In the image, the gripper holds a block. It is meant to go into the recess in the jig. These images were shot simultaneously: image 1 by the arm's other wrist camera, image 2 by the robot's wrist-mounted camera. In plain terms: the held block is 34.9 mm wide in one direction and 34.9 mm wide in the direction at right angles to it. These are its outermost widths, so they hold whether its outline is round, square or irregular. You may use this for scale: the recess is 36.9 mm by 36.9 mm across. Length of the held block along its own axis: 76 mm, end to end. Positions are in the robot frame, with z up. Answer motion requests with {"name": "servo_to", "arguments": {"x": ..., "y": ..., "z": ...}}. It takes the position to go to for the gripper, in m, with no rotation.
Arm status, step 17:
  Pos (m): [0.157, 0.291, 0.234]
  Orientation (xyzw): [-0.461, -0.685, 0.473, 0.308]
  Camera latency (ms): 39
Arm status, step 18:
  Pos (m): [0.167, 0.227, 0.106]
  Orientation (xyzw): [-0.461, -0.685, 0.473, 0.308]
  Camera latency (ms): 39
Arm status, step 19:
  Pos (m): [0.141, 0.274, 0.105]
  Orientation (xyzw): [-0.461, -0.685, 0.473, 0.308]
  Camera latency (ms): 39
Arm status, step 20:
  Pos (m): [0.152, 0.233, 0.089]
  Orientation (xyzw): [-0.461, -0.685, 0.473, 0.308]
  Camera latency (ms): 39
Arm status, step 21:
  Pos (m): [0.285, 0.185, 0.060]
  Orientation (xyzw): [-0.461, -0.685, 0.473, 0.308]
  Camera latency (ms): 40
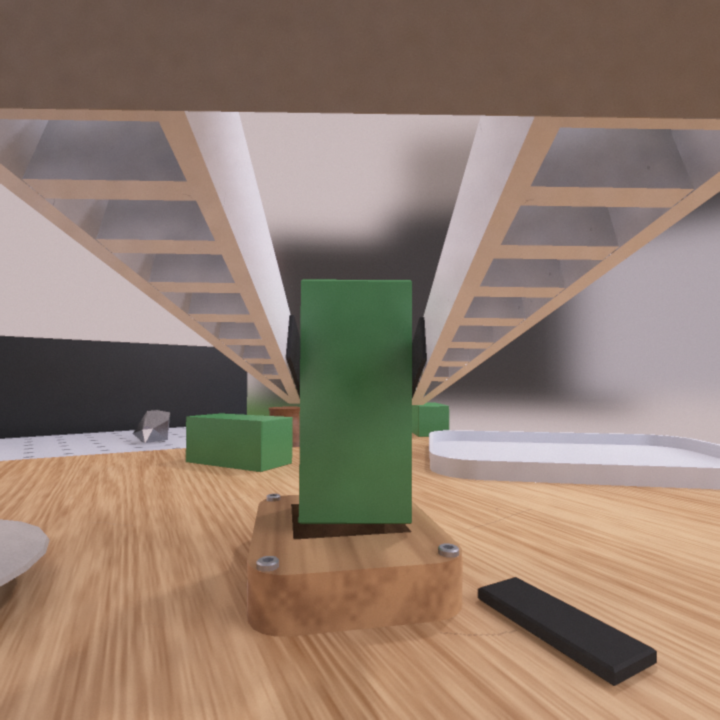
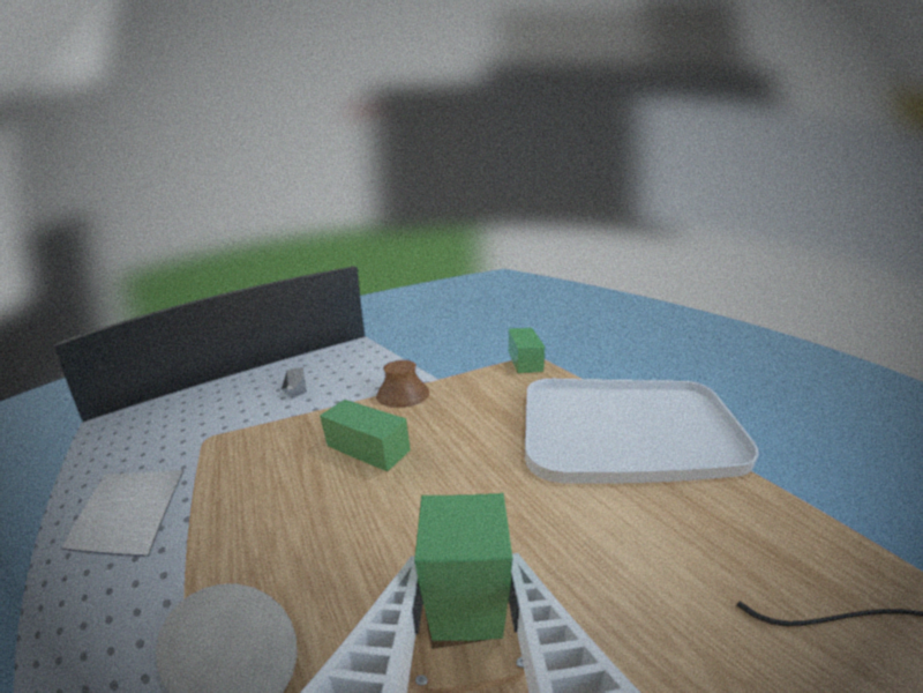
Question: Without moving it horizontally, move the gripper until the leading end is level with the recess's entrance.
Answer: {"name": "servo_to", "arguments": {"x": 0.285, "y": 0.185, "z": 0.057}}
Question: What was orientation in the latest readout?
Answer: [-0.461, -0.685, 0.473, 0.308]
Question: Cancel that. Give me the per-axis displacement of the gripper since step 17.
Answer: [0.128, -0.106, -0.174]
